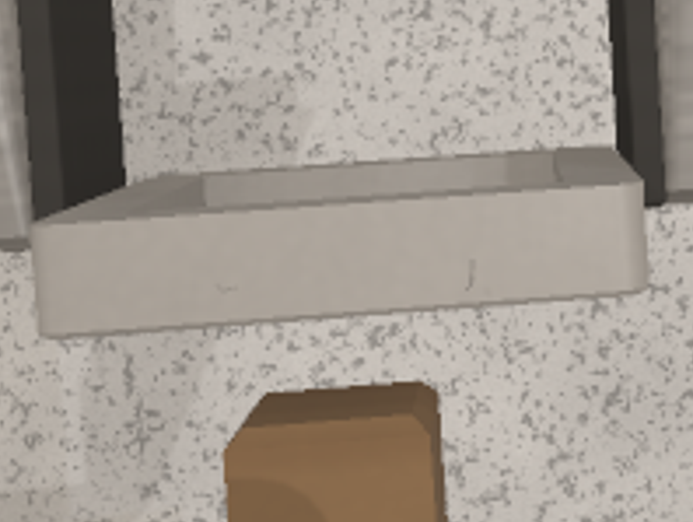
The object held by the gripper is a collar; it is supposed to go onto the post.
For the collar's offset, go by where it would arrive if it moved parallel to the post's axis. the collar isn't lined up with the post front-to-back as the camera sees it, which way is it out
back, away from the camera
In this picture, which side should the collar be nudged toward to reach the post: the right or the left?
It should be nudged toward the left.
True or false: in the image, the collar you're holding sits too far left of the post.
False
